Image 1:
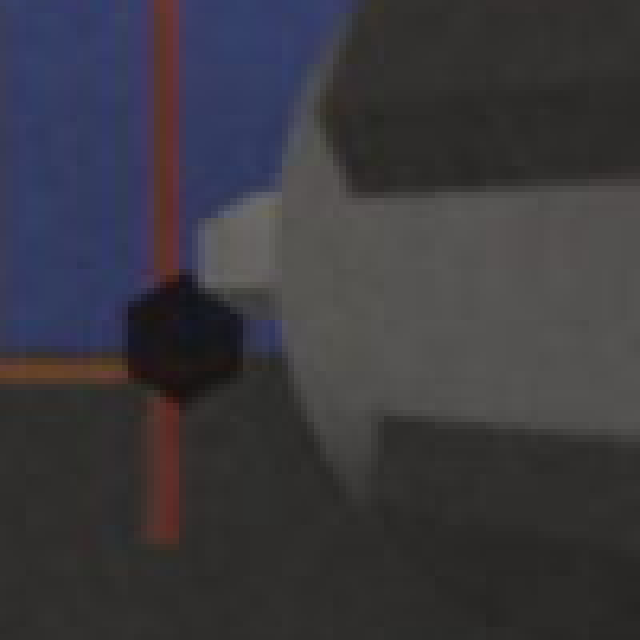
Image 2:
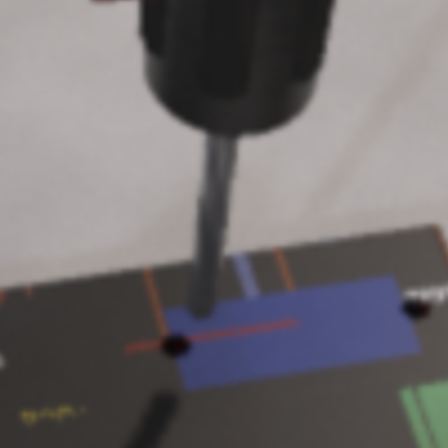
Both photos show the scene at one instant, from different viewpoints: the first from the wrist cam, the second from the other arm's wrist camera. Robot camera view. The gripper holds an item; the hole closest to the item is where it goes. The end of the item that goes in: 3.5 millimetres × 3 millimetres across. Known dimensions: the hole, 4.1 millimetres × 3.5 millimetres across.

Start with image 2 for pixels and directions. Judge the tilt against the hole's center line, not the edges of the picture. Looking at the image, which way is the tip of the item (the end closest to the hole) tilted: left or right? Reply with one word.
left
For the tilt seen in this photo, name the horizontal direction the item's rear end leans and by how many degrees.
Right, 2.5°
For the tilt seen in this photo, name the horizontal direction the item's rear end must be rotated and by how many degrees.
Left, 2.5°
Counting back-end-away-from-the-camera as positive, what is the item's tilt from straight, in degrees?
-8.5 degrees
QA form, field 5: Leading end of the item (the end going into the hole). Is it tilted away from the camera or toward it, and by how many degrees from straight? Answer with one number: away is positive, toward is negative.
8.5°
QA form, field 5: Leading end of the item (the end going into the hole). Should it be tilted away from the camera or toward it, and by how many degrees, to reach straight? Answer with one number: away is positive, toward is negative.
-8.5°
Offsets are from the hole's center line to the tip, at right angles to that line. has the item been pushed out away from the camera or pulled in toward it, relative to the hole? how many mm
pulled in toward the camera, 0.9 mm
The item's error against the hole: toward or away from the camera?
Toward
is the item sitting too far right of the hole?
yes
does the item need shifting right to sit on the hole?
no
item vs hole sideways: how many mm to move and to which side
2.8 mm, left
